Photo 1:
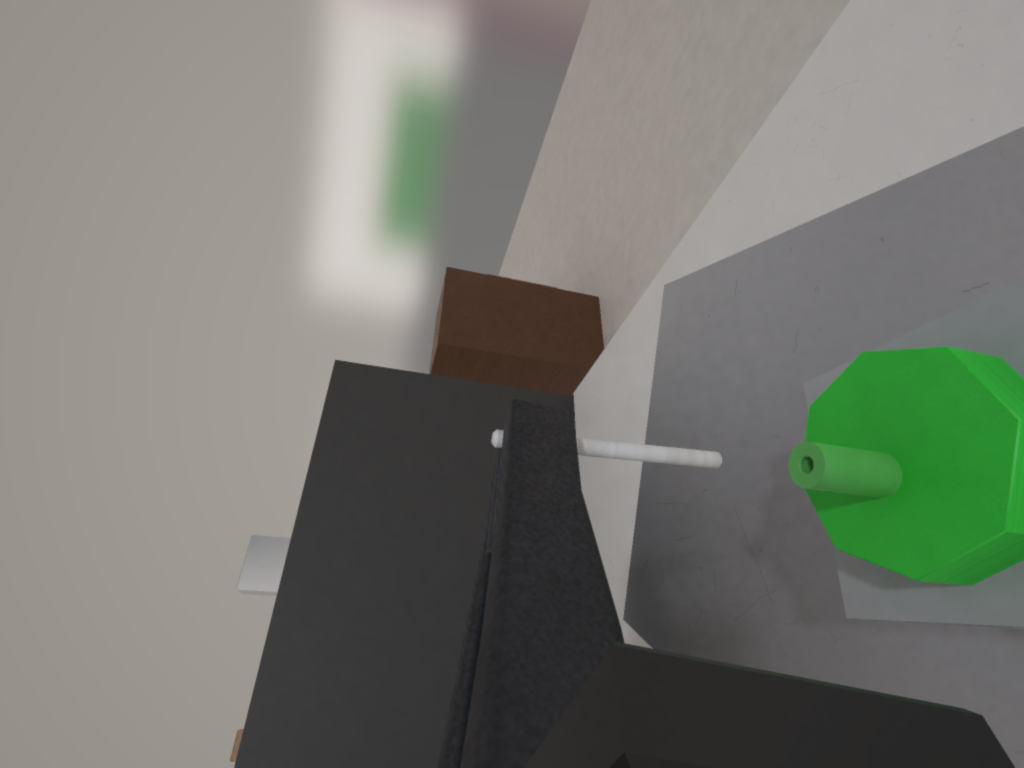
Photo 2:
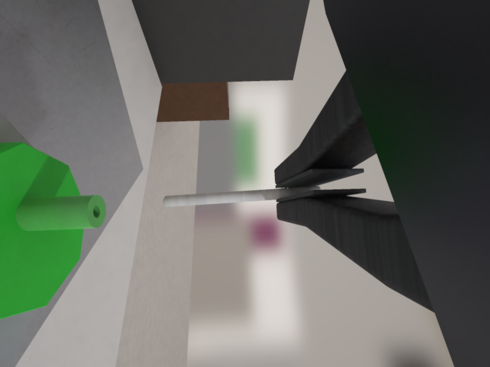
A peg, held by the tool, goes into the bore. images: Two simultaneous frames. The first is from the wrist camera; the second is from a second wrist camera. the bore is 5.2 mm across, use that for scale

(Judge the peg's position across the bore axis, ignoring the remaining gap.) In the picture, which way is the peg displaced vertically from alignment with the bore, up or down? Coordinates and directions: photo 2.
Up
